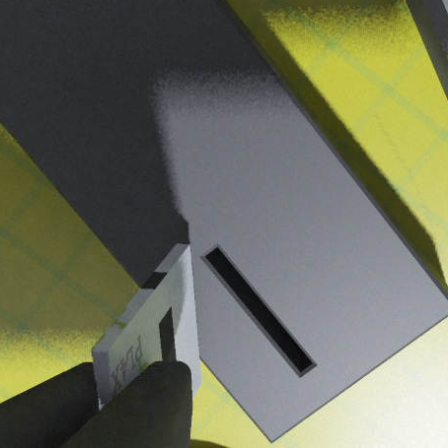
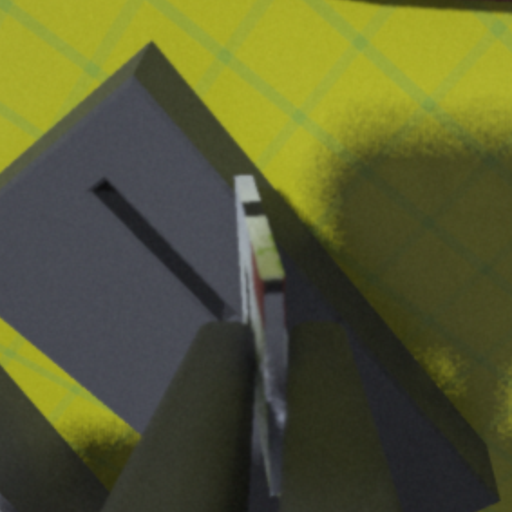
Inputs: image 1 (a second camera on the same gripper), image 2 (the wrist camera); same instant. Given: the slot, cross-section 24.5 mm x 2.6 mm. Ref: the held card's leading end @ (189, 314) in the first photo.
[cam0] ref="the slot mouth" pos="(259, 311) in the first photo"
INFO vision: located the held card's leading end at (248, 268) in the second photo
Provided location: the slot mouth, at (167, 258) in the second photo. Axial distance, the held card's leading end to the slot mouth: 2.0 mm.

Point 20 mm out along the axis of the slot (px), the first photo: (248, 360)
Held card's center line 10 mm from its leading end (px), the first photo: (169, 346)
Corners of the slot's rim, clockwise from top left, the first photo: (204, 257), (216, 247), (312, 364), (300, 373)
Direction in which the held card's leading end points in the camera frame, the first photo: [0.16, -0.32, 0.94]
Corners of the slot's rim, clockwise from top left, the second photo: (90, 193), (105, 181), (235, 316), (221, 325)
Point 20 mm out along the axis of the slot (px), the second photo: (141, 349)
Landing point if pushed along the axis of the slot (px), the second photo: (249, 260)
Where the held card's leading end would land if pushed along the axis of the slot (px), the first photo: (191, 310)
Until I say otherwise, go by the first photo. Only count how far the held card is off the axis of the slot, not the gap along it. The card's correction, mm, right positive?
10 mm
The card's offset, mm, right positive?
-10 mm
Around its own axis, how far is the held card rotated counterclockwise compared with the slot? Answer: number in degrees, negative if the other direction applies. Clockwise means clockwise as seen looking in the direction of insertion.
-37
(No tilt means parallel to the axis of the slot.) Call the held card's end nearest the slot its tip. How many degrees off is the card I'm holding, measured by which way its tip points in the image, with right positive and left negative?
5°
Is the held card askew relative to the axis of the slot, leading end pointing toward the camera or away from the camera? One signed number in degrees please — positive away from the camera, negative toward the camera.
-11
